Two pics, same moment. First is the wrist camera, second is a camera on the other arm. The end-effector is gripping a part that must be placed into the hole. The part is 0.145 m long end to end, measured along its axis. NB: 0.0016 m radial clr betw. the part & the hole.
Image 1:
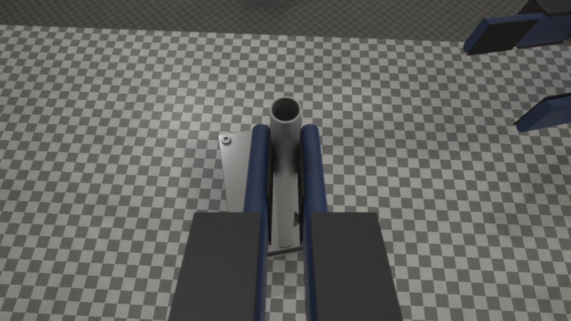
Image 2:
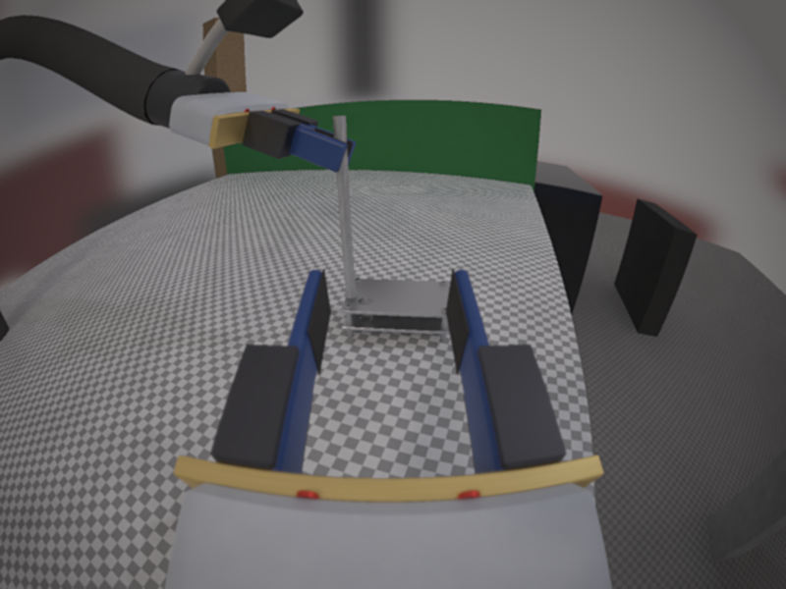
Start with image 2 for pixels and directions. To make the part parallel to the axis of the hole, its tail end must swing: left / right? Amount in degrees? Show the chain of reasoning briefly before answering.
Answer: Lower end at (351, 295)
50 mm back along its center line: (346, 240)
If it were straight, that would be at (346, 240)
The difference has a component of 0.0 px right
At about 1.29 px/mm, that's 0.0 / 1.29 = 0.0 mm
Its tail end leans asin(0.0 / 50) = 0° that way
Answer: 0°

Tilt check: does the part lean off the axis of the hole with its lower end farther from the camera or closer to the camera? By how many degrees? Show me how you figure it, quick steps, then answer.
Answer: If it were straight, the part would be seen about 59° from end-on
It's seen about 59° from end-on
Its tail end leans 59 - 59 = 0°
Answer: 0°

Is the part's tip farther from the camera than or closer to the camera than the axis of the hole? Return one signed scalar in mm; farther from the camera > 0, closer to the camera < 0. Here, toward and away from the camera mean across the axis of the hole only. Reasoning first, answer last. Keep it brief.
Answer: Image 2: lower end at (351, 295), hole at (365, 301)
Image 1: lower end at (285, 240), hole at (290, 219)
Let g be the gap along the axis, d the offset away from image 2's camera, and s the offset to the right in image 2
s ≈ -11.6 mm
In image 2 it looks 5.6 mm out along the axis: 0.84 g + 0.53 d + 0.01 s = 5.6
In image 1 it looks -2.7 mm across the axis (right is positive): -0.9 d - 0.44 s = -2.7
Solving: g = 1.3 mm, d = 8.7 mm
Answer: 8.7
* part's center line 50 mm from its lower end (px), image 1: (285, 215)
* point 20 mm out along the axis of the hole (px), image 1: (291, 209)
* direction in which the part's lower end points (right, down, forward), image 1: [0.00, 0.44, 0.90]
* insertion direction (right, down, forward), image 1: [0.00, 0.44, 0.90]
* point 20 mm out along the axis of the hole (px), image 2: (364, 280)
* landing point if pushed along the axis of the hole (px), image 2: (351, 297)
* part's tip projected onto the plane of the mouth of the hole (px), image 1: (285, 240)
